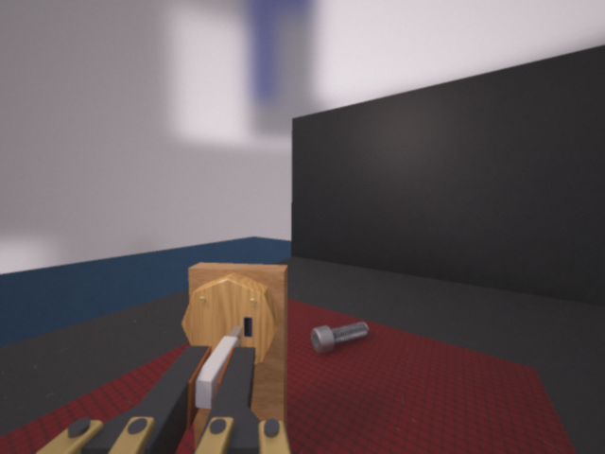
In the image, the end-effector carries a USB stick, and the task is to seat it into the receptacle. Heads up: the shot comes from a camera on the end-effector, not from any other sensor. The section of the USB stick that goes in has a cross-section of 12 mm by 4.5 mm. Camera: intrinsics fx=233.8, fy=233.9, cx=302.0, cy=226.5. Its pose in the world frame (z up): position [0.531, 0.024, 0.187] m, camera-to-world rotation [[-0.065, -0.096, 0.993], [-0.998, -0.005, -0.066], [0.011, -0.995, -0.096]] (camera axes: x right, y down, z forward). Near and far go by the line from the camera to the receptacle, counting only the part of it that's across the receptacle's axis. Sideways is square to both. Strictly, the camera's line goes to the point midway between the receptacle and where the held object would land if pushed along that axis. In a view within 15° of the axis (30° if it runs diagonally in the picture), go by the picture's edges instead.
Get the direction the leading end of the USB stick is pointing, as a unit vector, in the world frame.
[0.99, -0.14, 0.02]

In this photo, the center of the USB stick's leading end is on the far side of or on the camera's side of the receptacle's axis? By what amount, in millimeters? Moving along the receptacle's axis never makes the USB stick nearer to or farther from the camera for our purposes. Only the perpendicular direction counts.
3.6 mm to the camera's side

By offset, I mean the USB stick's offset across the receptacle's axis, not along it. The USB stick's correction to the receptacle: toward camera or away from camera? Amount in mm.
Away from camera, 3.6 mm.

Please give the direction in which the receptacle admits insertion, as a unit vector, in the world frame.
[0.99, -0.14, 0.00]

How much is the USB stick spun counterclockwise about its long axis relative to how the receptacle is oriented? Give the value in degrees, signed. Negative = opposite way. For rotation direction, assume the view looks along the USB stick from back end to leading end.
-3

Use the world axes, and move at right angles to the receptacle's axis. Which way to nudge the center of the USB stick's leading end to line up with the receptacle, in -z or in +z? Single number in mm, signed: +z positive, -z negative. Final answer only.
-4.1

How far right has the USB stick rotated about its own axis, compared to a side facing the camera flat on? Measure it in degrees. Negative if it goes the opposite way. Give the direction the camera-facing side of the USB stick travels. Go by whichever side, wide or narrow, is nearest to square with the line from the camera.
-27
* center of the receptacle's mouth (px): (248, 327)
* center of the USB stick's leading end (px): (239, 335)
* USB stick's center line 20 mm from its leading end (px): (224, 359)
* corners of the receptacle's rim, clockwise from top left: (243, 317), (251, 317), (252, 336), (244, 336)
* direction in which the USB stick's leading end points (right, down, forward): [0.08, -0.11, 0.99]
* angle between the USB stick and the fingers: 9°
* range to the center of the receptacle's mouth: 16.4 cm
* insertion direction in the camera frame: [0.08, -0.09, 0.99]
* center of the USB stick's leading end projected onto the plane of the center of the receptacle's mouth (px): (248, 321)
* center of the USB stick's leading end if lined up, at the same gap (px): (238, 342)
